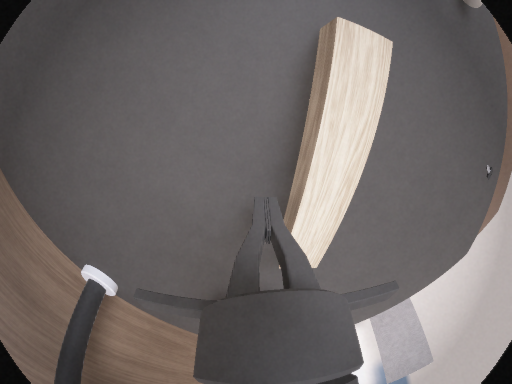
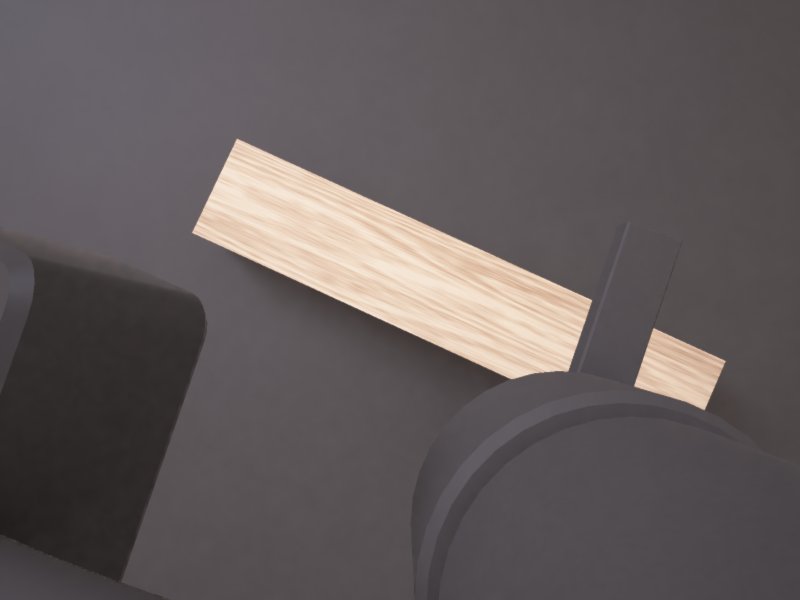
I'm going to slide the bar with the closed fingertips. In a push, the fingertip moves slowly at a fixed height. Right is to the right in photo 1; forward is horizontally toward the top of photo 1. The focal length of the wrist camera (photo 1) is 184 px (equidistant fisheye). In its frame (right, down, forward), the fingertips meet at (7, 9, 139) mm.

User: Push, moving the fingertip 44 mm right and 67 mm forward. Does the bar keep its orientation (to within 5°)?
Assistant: No

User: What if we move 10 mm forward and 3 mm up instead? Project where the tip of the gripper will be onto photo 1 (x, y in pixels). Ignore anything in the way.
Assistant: (265, 195)

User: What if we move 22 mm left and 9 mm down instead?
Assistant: (236, 197)

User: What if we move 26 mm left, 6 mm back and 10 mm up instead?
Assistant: (230, 218)

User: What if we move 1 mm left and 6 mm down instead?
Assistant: (263, 198)

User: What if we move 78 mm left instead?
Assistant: (168, 203)
